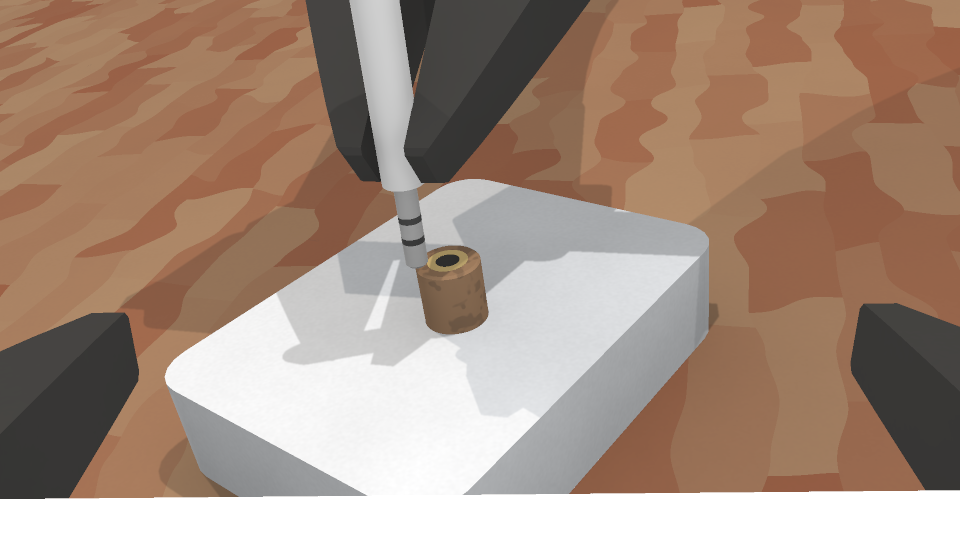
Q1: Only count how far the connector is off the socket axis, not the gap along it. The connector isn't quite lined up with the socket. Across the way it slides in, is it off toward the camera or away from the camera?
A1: toward
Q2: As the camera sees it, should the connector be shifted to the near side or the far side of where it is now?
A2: the far side
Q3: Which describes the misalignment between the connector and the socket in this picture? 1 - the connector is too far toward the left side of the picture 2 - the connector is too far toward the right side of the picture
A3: 1
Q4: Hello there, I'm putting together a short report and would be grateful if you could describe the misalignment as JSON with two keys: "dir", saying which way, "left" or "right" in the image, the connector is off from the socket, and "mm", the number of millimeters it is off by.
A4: {"dir": "left", "mm": 4.8}
